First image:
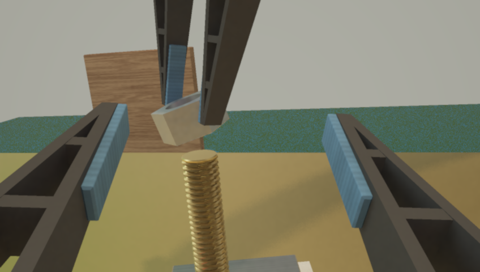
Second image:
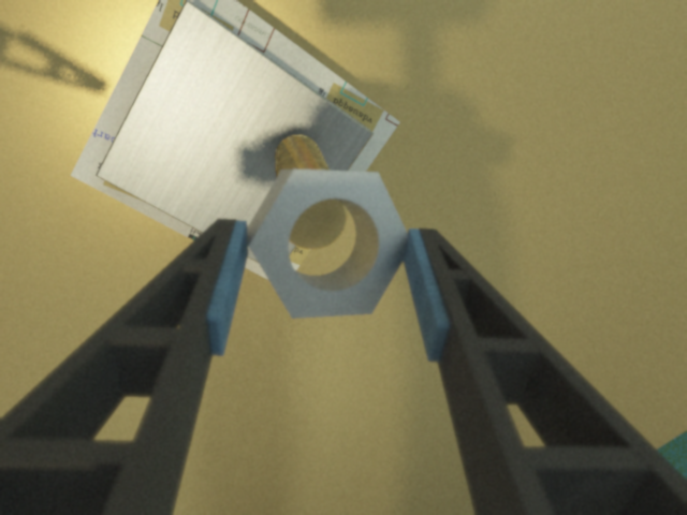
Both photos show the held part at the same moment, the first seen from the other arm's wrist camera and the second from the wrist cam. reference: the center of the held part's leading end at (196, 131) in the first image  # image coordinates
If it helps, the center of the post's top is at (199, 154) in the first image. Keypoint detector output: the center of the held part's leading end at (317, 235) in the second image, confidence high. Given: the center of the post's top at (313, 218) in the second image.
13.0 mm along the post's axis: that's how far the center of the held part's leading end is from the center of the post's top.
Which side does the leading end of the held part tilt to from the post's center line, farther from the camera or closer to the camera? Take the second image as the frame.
Farther
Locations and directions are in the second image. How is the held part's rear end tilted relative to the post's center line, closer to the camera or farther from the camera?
Closer
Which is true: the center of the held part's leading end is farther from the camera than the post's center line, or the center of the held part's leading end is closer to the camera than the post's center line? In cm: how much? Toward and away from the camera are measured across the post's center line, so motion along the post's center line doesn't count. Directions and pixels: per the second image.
0.0 cm
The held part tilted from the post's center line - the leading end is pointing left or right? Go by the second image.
Left
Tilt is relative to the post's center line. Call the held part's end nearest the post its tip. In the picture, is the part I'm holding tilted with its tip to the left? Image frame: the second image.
Yes
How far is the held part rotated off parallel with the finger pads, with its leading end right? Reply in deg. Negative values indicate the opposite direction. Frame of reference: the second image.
-13
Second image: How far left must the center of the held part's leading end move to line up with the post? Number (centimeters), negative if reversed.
0.0
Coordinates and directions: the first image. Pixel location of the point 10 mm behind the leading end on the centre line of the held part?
(189, 113)
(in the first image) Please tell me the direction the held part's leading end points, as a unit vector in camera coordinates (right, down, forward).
[0.35, 0.90, 0.27]
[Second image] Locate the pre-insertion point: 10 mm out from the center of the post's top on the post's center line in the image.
(316, 231)
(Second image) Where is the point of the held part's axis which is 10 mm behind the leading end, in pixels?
(327, 241)
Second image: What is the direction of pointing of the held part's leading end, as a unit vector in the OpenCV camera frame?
[-0.28, -0.17, 0.94]
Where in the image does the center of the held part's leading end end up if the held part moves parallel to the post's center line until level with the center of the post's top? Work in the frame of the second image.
(312, 218)
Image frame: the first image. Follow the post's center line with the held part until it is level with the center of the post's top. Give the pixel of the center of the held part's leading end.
(199, 154)
